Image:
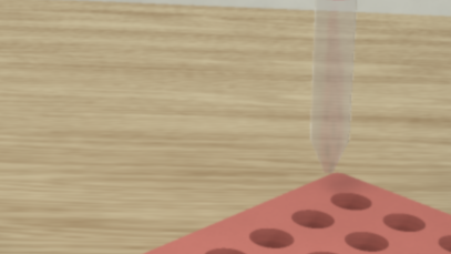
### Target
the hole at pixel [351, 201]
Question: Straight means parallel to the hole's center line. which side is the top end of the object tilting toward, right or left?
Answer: left

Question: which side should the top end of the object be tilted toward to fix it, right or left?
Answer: right

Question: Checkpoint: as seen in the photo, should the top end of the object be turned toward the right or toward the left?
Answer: right

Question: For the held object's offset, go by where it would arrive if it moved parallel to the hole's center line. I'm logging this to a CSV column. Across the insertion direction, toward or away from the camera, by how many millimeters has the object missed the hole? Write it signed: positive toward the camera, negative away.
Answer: -2.5

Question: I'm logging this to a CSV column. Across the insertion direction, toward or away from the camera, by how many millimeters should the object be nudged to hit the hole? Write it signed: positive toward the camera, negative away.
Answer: 2.5

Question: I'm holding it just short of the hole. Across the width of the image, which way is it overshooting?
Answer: To the left.

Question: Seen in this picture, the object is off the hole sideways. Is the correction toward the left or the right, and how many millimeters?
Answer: Toward the right, 6.1 mm

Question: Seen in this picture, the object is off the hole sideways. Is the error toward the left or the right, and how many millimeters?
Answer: Toward the left, 6.1 mm
